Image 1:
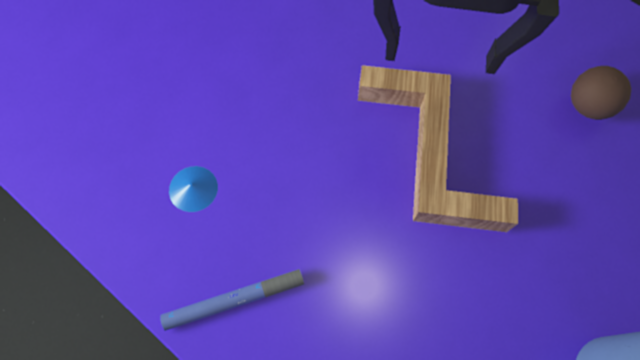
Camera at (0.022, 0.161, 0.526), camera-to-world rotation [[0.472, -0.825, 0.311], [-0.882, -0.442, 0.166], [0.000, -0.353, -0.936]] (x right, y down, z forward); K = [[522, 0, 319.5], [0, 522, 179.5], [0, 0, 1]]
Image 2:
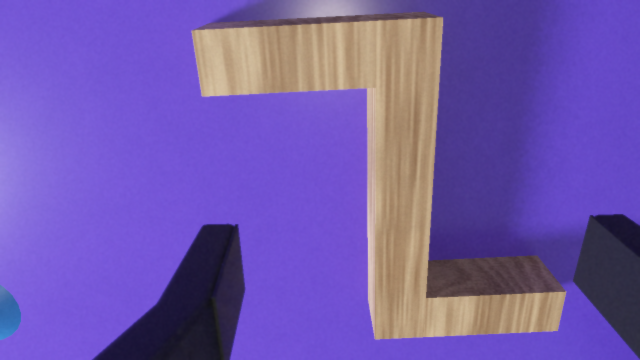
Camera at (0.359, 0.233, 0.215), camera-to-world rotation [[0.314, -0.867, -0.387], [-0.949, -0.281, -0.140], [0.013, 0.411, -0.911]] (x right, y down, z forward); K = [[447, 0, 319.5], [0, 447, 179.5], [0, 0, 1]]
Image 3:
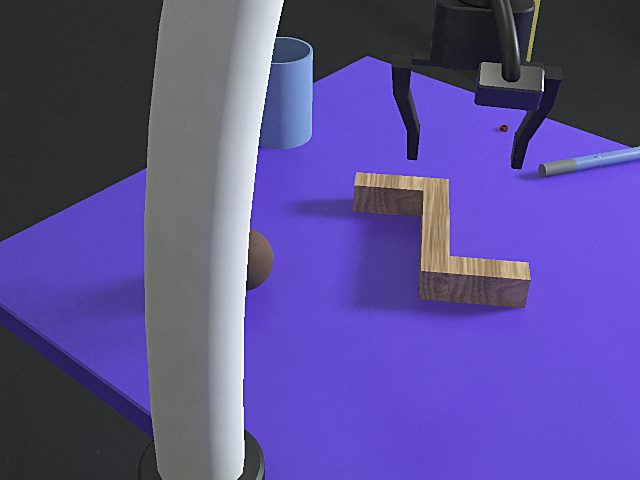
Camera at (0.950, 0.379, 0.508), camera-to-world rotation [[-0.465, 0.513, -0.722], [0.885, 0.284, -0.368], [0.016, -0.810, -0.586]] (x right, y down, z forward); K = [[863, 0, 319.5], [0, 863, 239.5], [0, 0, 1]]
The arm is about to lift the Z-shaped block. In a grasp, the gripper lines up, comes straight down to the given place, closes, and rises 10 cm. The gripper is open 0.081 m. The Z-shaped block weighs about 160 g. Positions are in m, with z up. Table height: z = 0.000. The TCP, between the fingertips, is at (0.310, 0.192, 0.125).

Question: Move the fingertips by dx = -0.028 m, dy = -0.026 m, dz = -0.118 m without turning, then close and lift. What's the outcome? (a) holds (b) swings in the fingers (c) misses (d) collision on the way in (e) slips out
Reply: a

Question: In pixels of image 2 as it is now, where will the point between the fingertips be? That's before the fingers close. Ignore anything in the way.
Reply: (389, 181)

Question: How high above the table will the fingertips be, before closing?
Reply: 0.007 m
